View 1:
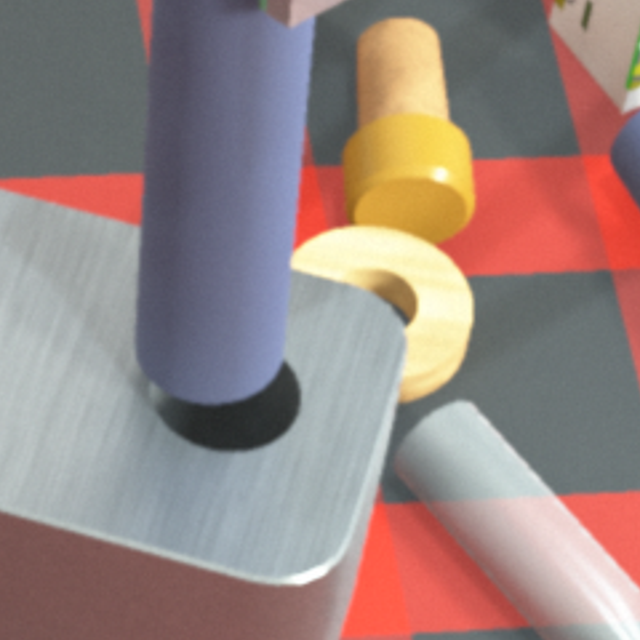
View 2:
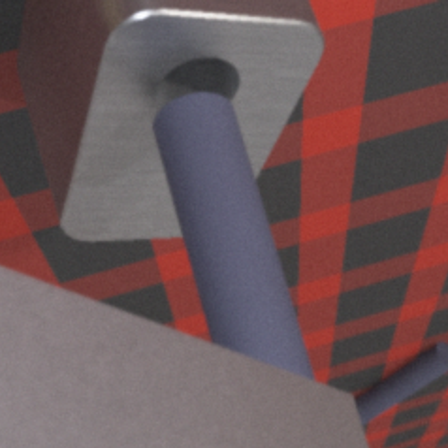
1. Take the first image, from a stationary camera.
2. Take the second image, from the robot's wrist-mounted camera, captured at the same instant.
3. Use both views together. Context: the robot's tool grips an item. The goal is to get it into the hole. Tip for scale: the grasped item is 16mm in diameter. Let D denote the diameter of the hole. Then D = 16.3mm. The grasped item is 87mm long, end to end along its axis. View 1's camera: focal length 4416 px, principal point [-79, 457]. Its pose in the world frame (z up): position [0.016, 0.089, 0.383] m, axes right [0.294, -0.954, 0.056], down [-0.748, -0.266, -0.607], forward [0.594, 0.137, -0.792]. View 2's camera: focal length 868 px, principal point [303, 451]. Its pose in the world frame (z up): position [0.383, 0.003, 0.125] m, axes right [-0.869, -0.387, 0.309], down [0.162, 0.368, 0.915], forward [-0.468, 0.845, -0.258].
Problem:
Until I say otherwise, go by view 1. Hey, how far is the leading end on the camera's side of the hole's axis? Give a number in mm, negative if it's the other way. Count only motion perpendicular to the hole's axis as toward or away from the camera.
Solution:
-1.9

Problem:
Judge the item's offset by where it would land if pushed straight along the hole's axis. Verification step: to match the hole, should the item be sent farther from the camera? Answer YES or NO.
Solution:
NO

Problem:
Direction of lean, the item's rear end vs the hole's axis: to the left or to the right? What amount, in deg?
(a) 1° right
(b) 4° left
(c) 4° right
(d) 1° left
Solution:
b

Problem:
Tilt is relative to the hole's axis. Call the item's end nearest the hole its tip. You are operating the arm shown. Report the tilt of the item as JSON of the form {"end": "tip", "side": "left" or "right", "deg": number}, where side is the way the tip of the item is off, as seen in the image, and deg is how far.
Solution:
{"end": "tip", "side": "right", "deg": 4}
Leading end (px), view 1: [209, 346]
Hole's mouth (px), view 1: [226, 392]
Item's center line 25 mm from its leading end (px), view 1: [220, 187]
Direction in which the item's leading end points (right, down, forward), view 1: [0.00, 0.63, 0.78]
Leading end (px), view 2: [193, 120]
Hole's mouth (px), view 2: [198, 89]
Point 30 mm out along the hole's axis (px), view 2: [244, 223]
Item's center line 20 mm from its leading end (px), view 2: [220, 213]
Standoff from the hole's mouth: 4.8 mm
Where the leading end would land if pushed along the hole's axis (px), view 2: [186, 99]
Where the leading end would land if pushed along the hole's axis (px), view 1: [204, 374]
